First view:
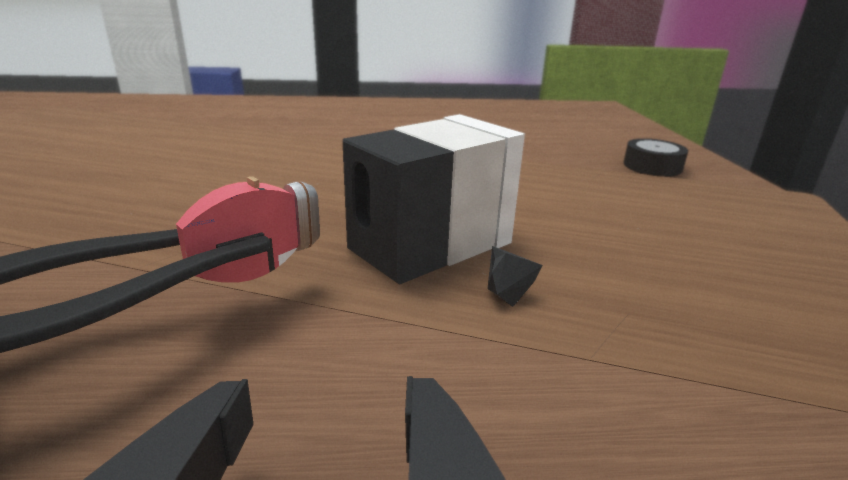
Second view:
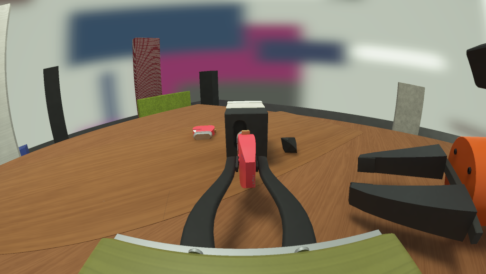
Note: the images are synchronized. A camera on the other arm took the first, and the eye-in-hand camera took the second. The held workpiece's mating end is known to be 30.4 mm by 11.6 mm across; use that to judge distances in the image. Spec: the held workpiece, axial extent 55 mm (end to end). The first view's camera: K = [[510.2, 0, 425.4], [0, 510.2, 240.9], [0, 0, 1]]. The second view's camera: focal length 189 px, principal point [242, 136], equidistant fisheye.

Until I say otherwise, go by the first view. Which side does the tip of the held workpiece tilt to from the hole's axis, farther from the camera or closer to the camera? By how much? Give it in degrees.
3.6 deg farther
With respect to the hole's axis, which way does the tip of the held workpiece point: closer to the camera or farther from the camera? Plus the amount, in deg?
3.6 deg farther
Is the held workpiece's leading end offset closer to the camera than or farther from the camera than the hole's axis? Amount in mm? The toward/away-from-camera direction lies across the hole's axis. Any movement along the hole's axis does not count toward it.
2 mm closer
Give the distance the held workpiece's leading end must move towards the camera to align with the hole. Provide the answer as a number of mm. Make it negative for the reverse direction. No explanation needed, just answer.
-2
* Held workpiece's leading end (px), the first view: [313, 212]
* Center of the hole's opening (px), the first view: [360, 196]
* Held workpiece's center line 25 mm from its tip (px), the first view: [260, 227]
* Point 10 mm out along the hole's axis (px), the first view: [342, 201]
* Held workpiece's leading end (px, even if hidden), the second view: [243, 145]
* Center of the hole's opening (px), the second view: [240, 135]
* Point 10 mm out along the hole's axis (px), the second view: [240, 138]
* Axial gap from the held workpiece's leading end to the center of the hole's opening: 27 mm
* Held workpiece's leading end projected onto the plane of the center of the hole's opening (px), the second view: [242, 135]
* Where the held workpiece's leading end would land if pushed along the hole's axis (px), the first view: [364, 198]
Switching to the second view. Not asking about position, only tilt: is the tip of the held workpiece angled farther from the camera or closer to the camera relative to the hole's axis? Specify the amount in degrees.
0.7 deg farther
